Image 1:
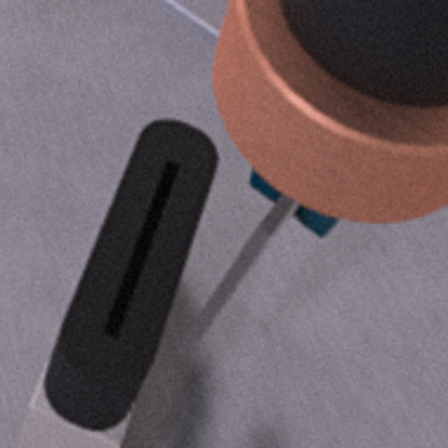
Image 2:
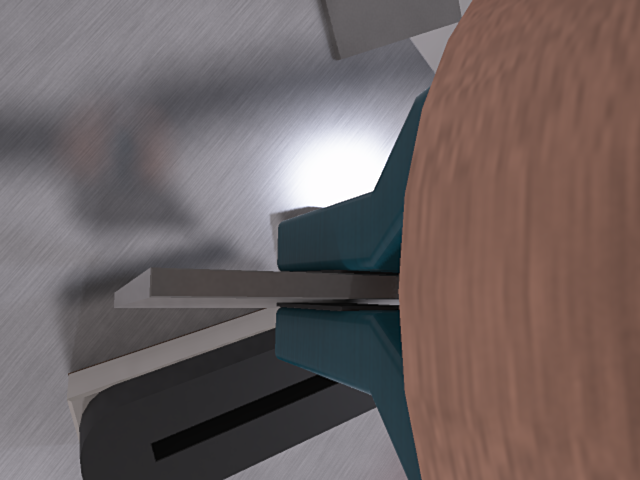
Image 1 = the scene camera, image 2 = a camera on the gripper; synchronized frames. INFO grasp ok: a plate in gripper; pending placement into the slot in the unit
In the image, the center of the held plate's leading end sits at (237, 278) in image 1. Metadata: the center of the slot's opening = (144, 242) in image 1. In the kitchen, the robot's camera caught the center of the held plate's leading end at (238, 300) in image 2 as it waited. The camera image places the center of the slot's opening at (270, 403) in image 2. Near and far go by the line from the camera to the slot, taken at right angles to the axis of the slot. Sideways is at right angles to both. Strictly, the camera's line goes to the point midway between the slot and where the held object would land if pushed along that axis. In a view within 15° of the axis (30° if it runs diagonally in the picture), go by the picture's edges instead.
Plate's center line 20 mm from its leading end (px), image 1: (259, 246)
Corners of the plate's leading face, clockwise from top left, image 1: (282, 206), (292, 214), (185, 359), (174, 350)
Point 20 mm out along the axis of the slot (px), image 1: (159, 207)
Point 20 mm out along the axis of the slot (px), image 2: (298, 420)
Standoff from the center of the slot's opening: 0 mm
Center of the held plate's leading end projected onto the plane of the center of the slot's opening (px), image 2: (238, 300)
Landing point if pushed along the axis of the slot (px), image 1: (237, 278)
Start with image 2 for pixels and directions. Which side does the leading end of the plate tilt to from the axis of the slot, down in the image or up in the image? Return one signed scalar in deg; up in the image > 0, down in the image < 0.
-3
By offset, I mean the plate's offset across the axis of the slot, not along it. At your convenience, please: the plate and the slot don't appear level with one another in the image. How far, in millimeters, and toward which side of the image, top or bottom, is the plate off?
Toward the top, 22 mm
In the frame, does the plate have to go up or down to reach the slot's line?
It has to go down in the frame.
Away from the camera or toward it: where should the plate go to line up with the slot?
Away from it
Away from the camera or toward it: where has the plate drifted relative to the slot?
Toward it
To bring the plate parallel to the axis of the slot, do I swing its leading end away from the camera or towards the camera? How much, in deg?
1 degree towards
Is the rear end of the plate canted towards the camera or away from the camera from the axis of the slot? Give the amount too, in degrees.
1 degree towards
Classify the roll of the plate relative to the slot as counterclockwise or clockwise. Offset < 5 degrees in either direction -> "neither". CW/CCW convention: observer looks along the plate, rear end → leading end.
Clockwise
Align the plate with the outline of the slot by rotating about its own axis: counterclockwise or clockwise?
Counterclockwise
